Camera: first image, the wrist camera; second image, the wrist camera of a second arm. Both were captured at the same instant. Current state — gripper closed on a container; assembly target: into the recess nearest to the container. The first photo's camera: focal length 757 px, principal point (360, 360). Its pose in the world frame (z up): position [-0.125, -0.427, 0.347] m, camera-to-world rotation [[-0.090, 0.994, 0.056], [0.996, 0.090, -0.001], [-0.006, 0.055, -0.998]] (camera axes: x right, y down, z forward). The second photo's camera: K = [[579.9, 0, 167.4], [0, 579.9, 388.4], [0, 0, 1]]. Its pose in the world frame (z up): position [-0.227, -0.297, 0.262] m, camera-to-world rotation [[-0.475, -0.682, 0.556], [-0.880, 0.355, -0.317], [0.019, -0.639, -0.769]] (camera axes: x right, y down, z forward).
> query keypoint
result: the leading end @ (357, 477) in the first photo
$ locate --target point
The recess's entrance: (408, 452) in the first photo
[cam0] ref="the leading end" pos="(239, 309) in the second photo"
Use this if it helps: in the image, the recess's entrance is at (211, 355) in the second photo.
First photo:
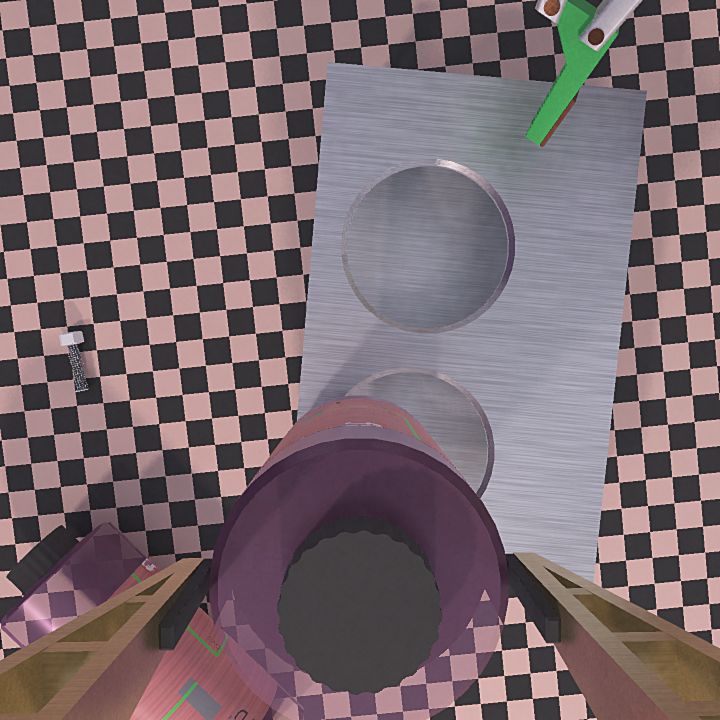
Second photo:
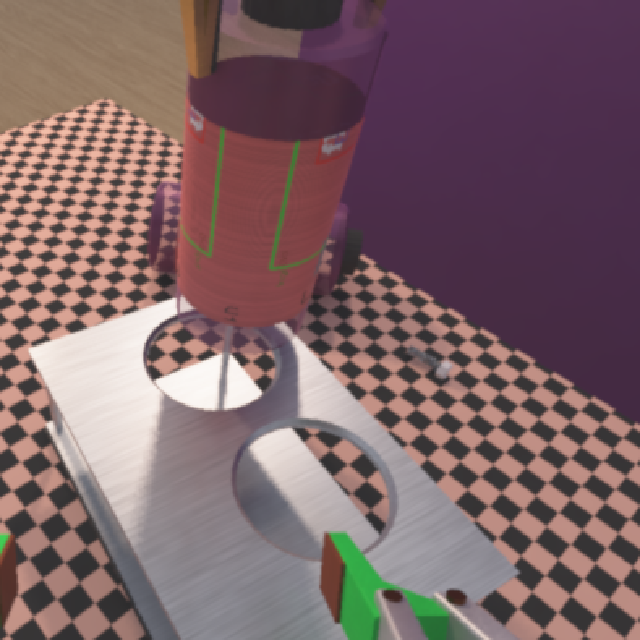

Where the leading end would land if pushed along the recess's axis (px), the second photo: (235, 332)
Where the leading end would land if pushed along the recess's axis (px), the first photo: (357, 469)
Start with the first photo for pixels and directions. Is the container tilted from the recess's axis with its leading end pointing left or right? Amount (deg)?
1° left
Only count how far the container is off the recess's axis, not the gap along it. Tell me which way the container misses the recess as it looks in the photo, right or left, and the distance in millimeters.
Left, 19 millimeters
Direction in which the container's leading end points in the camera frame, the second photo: [-0.03, 0.61, 0.79]
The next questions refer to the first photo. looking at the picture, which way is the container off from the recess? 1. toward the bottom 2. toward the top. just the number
1
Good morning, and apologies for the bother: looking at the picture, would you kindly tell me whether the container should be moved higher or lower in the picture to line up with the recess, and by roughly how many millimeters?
Higher, by 6 mm
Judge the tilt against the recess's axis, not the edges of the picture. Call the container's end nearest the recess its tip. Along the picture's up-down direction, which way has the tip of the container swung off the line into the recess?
Downward
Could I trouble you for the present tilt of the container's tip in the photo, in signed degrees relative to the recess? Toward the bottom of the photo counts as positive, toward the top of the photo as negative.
+2°
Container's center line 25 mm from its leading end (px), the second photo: (246, 267)
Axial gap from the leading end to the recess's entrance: 15 mm
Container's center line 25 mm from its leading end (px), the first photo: (357, 491)
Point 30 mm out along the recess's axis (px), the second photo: (217, 307)
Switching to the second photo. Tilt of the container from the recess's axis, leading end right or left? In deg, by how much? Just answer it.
1° left
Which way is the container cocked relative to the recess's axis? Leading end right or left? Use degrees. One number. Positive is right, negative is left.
-1
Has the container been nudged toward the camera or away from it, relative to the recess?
Away from it
